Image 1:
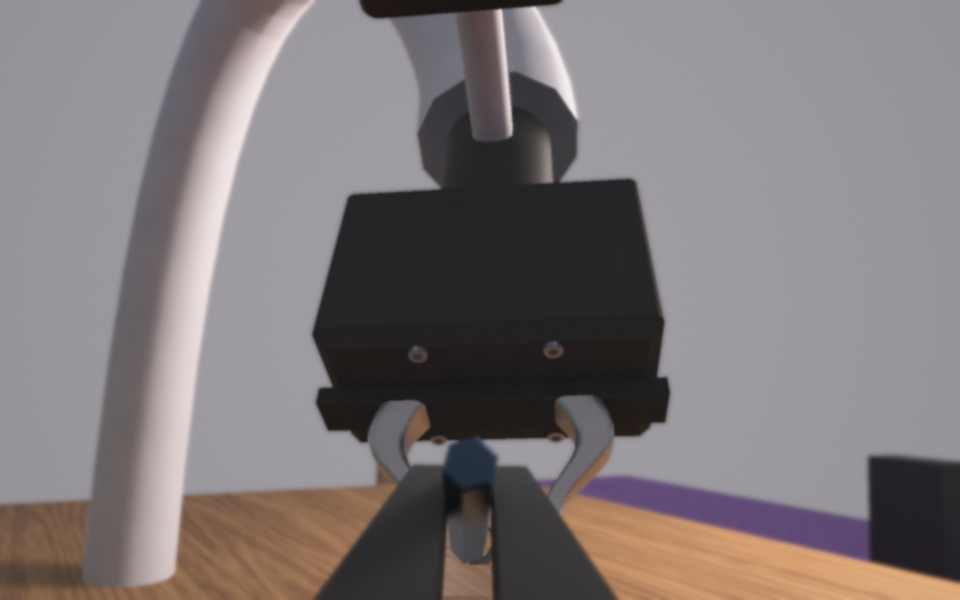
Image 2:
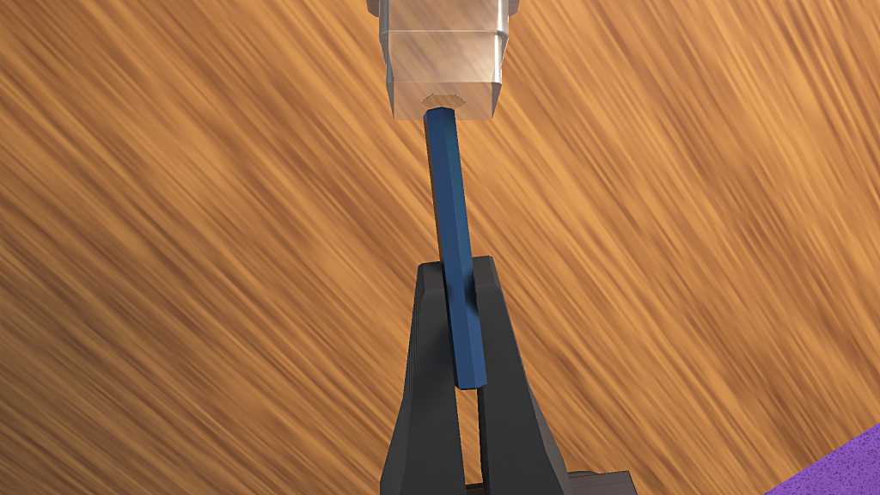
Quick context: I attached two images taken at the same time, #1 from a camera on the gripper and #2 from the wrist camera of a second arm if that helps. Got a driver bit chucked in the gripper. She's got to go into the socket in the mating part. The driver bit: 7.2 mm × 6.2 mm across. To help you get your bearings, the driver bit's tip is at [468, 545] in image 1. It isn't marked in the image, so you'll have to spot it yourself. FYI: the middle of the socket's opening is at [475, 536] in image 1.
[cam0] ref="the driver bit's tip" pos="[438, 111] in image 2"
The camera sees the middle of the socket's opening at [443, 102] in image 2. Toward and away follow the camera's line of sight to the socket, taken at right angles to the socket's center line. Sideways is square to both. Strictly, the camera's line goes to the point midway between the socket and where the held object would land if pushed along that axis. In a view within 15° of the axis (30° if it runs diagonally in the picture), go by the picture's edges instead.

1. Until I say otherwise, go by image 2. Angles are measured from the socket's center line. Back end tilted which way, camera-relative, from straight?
Away from the camera.
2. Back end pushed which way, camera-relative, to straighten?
Toward the camera.
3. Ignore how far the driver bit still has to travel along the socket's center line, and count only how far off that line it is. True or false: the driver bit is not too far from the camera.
False
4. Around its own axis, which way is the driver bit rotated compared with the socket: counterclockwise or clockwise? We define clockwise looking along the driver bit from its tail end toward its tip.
Counterclockwise
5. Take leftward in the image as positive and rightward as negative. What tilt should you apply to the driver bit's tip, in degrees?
-7°
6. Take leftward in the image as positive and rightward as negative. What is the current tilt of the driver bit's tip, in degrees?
7°
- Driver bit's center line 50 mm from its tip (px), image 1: [469, 482]
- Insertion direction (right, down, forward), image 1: [0.10, 0.53, 0.84]
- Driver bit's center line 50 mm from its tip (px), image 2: [465, 342]
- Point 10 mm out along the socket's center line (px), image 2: [443, 148]
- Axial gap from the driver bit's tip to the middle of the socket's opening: 1.2 mm
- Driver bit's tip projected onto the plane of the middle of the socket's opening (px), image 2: [438, 105]
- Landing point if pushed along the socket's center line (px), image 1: [469, 546]
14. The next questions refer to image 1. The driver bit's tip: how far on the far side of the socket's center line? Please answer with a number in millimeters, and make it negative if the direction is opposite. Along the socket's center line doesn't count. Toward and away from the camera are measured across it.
-1.2
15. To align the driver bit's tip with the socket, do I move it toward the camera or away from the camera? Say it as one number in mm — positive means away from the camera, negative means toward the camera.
+1.2
